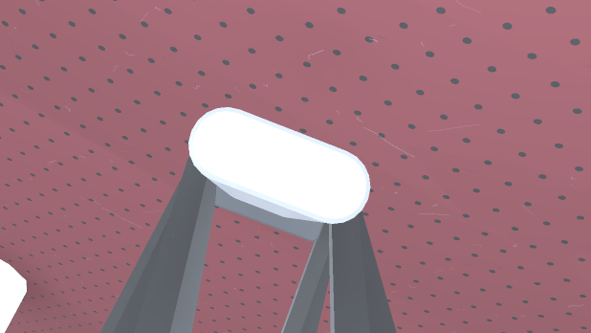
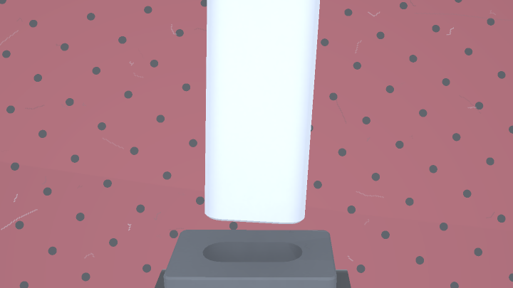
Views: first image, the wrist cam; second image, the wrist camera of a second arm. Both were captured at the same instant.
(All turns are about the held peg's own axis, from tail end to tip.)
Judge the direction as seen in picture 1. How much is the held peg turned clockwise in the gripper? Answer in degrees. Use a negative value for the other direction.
+20.1
